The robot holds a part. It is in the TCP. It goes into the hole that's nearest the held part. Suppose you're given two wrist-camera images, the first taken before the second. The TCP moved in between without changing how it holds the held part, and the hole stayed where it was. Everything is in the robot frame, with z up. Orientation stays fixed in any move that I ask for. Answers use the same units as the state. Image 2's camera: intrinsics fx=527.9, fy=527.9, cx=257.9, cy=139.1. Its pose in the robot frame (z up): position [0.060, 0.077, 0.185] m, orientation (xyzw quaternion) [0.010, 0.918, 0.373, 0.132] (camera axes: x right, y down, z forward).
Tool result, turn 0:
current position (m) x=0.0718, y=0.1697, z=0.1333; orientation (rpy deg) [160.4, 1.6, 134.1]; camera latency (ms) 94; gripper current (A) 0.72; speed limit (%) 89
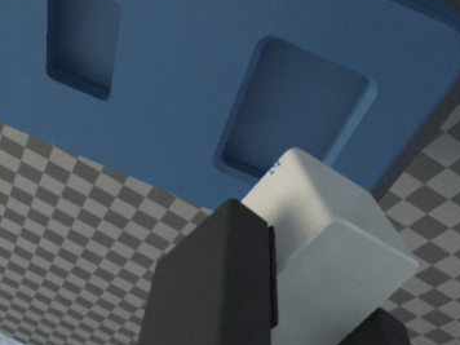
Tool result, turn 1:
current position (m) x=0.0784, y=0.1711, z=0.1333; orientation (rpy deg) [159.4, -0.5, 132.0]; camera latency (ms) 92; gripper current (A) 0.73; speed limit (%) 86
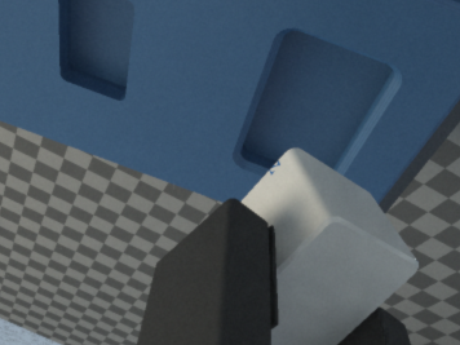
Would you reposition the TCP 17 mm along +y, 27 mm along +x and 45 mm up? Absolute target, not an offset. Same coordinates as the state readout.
x=0.1054, y=0.1881, z=0.1783

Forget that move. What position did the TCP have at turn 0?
x=0.0718, y=0.1697, z=0.1333

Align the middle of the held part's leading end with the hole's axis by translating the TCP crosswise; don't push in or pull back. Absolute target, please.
x=0.0751, y=0.1700, z=0.1333
